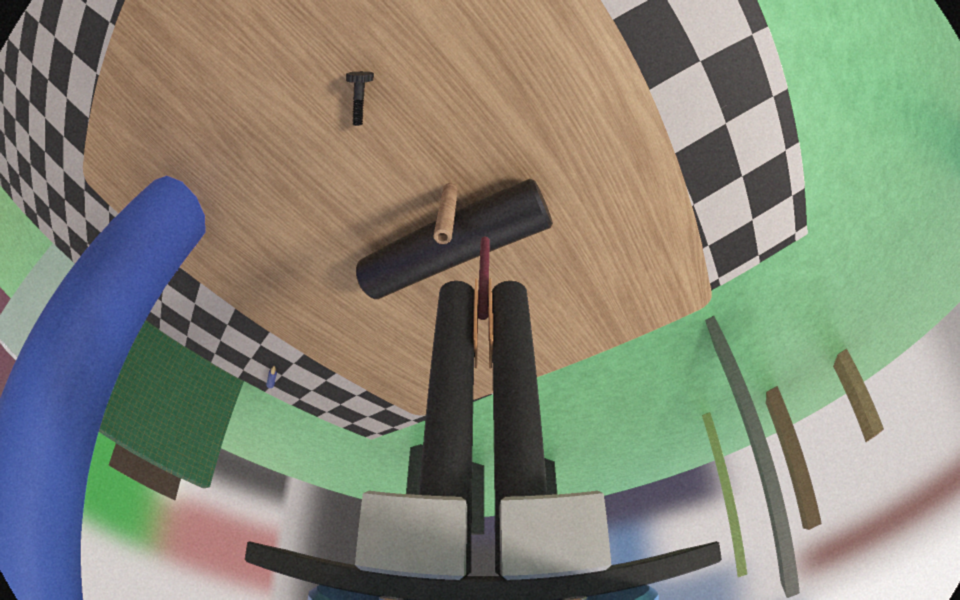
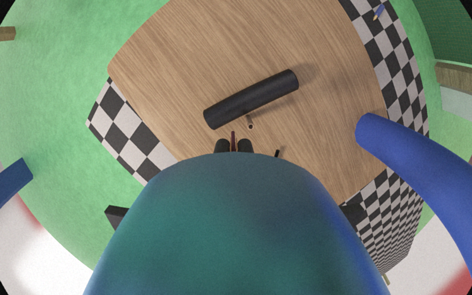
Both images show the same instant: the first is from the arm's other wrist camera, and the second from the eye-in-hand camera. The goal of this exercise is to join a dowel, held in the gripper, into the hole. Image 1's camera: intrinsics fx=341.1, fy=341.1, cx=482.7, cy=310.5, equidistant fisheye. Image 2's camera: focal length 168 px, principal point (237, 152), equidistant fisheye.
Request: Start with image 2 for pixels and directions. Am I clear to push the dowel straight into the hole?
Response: No. Tilt the dowel's tail end 5.1° to the near side, pivoting on its tip. Move the dowel 21.1 mm right. Then guide it straight in.
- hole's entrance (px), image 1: (442, 237)
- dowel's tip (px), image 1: (485, 240)
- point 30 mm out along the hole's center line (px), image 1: (436, 278)
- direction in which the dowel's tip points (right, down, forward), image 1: [0.02, -0.68, 0.73]
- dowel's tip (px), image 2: (232, 132)
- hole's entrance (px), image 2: (250, 126)
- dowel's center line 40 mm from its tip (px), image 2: (233, 149)
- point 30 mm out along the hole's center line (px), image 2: (253, 134)
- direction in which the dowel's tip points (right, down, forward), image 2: [-0.04, -0.49, 0.87]
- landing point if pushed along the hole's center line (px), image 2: (232, 130)
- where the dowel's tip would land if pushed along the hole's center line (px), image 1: (485, 229)
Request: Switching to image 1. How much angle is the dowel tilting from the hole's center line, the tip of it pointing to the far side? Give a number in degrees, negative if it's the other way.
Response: 4.8
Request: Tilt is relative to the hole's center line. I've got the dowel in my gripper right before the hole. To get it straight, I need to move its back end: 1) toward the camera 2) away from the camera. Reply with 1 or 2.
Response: 2
